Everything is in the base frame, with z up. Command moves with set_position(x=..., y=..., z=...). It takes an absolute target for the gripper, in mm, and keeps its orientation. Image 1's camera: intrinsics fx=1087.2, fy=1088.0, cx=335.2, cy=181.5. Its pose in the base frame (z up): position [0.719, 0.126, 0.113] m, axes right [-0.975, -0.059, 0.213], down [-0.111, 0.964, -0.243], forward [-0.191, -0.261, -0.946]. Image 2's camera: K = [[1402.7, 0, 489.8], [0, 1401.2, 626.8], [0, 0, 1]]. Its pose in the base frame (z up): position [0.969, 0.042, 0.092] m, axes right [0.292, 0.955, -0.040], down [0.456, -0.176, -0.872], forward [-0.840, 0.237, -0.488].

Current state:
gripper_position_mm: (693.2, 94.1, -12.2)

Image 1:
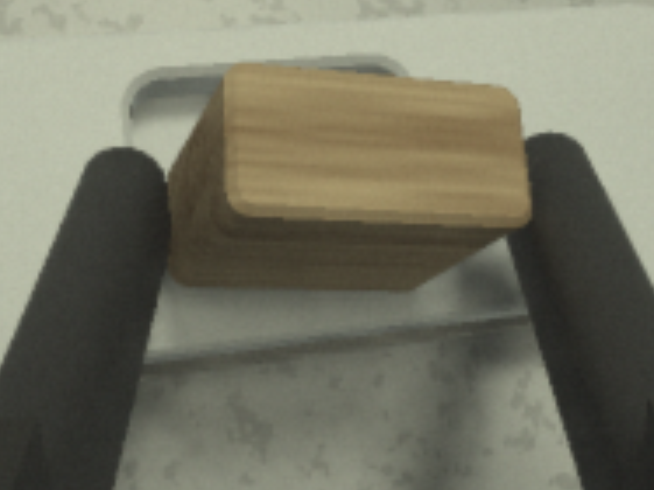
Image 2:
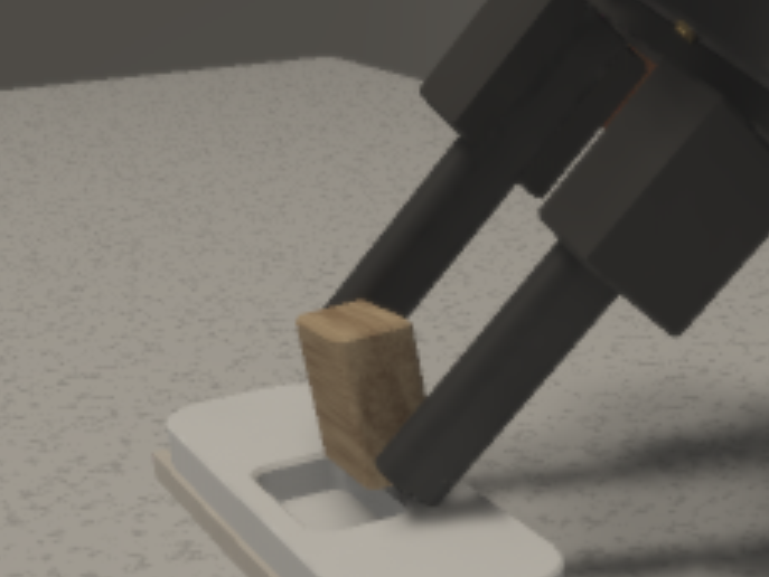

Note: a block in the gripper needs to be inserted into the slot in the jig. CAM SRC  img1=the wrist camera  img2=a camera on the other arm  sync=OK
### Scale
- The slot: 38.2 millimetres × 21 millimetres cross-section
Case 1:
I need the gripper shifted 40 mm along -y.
set_position(x=693.2, y=54.1, z=-12.2)

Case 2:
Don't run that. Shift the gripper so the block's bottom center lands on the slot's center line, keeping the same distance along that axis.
set_position(x=695.8, y=82.1, z=-12.2)
